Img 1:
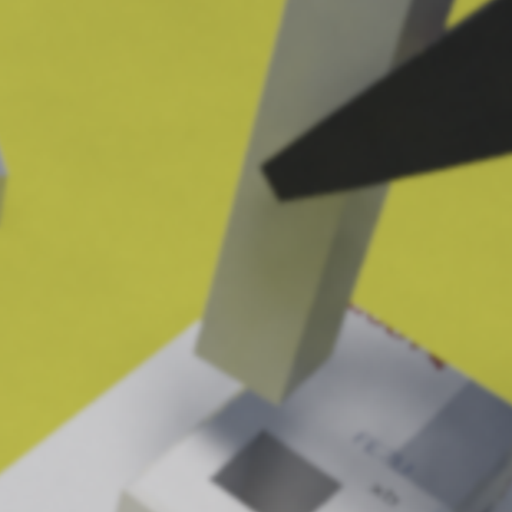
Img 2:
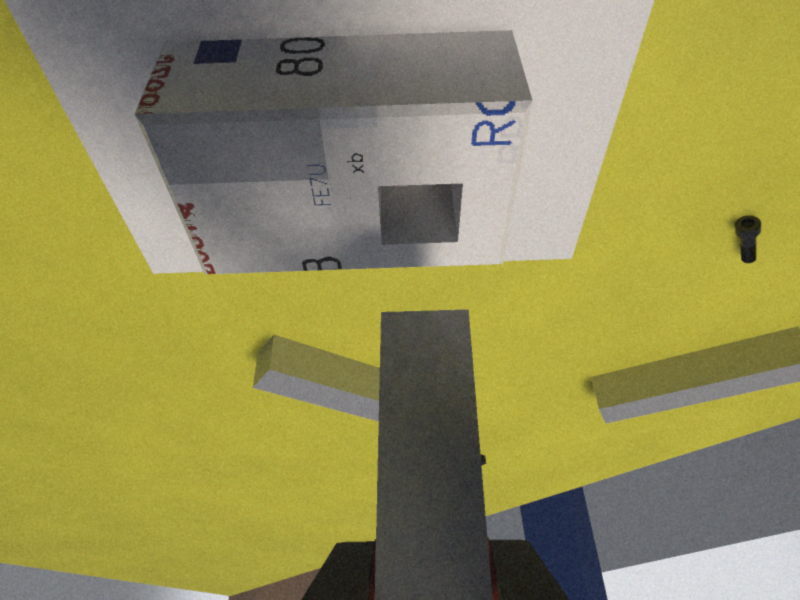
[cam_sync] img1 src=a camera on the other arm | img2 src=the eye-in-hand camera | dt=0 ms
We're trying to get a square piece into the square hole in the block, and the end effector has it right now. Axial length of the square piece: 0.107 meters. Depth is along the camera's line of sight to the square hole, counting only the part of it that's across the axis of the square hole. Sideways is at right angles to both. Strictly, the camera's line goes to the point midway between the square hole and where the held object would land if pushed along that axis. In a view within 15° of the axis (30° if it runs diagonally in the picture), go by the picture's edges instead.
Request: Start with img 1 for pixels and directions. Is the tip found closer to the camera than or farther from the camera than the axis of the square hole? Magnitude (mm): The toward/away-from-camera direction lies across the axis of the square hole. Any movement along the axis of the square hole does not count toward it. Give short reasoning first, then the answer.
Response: Img 1: tip at (262, 355), square hole at (276, 482)
Img 2: tip at (425, 333), square hole at (420, 215)
Let g be the gap along the axis, d the offset away from img 1's camera, and s the offset to the right in img 1
s ≈ -11.7 mm
In img 1 it looks 22.8 mm out along the axis: 0.68 g + 0.73 d + 0.02 s = 22.8
In img 2 it looks -0.8 mm across the axis (right is positive): -0.96 d - 0.29 s = -0.8
Solving: g = 29.2 mm, d = 4.4 mm
Final answer: Farther, 4.4 mm

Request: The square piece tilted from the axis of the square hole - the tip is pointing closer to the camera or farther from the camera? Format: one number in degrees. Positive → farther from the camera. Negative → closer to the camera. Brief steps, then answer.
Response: If it were straight, the square piece would be seen about 47° from end-on
It's seen about 50° from end-on
Its back end leans 50 - 47 = 3° farther from the camera, so its tip points closer to the camera
Final answer: -3

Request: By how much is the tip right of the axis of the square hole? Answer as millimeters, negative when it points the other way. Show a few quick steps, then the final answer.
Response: Tip at (262, 355), square hole at (276, 482)
Gap along the axis ≈ 29.1 mm
Pushed straight in, it lands at (229, 448)
Its miss has a component of 55.4 px left
Scale that way ≈ 4.75 px/mm
Offset = 55.4 / 4.75 = 11.7 mm
Final answer: -11.7

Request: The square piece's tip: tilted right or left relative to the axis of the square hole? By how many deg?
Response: Right, 2°
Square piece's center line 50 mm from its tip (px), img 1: (324, 153)
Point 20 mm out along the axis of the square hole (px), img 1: (300, 420)
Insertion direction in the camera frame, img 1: [-0.10, 0.71, 0.70]
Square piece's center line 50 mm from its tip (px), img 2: (431, 546)
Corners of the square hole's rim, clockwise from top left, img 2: (377, 186), (463, 183), (458, 242), (381, 244)
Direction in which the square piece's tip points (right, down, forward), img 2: [0.00, -0.82, 0.58]
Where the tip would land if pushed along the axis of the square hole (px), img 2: (419, 248)
